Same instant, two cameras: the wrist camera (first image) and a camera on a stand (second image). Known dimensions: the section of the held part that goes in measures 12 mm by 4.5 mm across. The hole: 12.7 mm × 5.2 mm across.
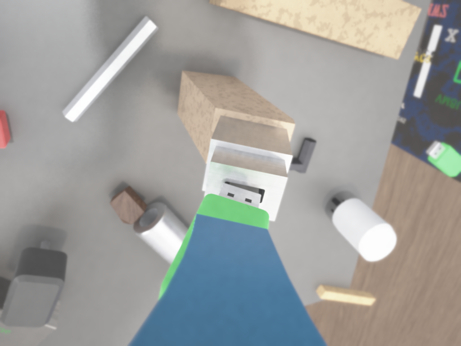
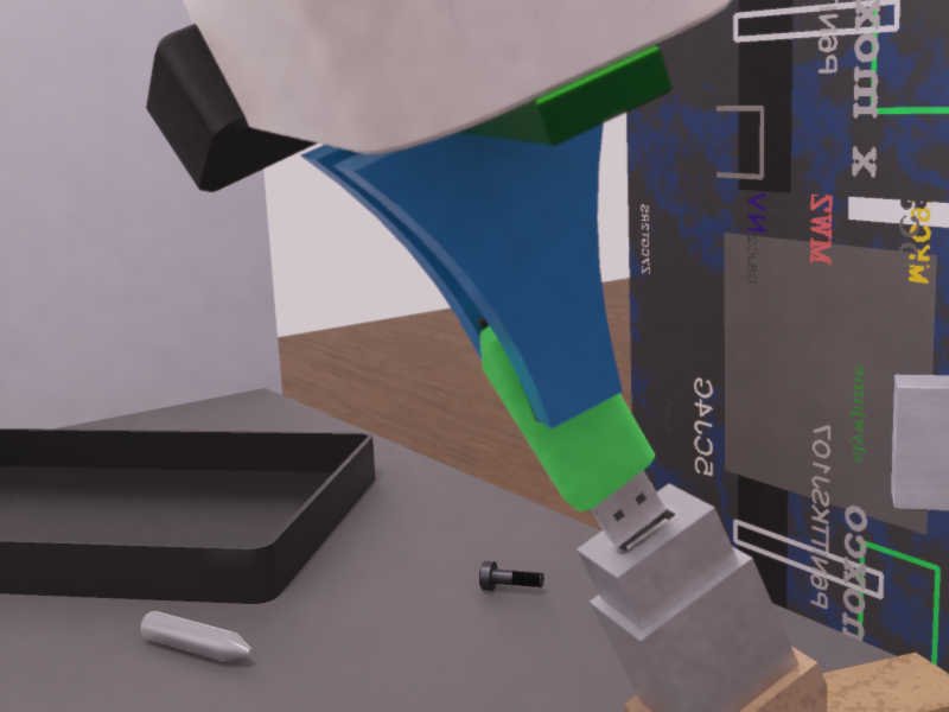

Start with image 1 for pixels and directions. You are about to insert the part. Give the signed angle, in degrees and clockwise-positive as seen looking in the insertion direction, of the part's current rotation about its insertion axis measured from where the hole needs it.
+4°
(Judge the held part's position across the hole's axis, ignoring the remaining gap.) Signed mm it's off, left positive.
0.9 mm
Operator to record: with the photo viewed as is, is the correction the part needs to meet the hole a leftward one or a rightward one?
Rightward
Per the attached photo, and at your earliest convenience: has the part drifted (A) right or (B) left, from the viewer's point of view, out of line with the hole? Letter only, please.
B
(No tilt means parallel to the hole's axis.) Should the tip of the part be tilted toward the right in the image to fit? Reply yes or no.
no
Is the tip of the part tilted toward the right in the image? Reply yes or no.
yes
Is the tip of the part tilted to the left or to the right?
The tip is tilted to the right.
